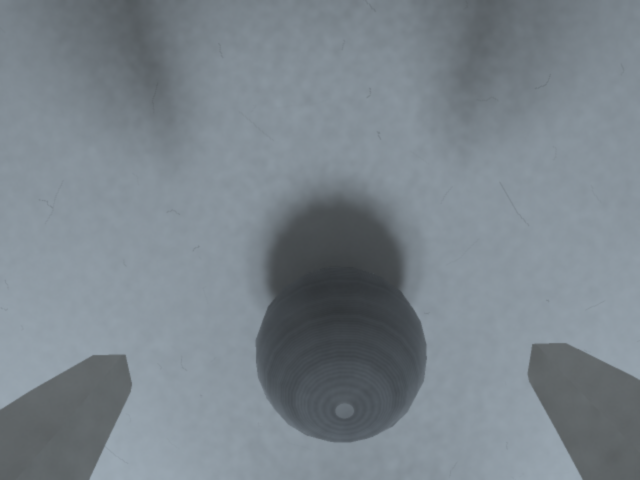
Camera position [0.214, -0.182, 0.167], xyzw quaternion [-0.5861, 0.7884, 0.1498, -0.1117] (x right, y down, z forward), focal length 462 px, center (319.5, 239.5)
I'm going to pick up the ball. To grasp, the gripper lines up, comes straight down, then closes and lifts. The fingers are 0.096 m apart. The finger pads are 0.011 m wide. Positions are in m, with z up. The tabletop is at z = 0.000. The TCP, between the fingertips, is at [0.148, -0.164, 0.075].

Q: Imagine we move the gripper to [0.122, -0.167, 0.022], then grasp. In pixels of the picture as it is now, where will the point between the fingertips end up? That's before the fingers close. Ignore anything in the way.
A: [352, 331]

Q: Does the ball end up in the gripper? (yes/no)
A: yes

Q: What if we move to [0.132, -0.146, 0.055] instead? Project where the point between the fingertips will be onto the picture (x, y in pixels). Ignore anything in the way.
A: [283, 382]

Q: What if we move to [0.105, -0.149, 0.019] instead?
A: [319, 374]
